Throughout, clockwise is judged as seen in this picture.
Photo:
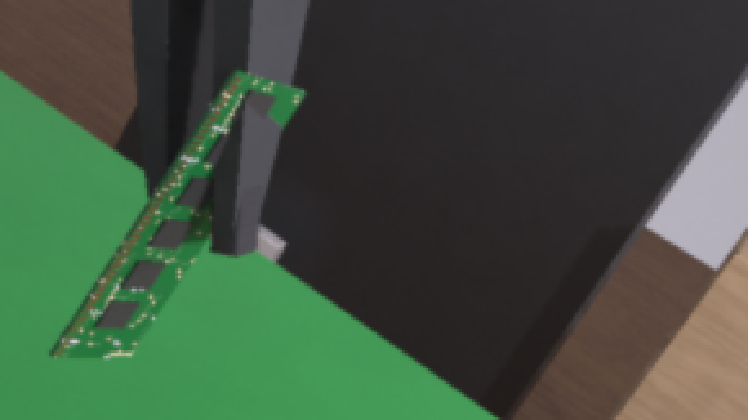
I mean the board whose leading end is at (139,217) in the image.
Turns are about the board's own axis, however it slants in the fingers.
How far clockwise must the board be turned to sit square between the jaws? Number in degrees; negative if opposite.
-27.7
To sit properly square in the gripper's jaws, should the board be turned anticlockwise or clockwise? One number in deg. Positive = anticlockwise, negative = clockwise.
+27.7
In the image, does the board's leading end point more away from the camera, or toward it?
Toward
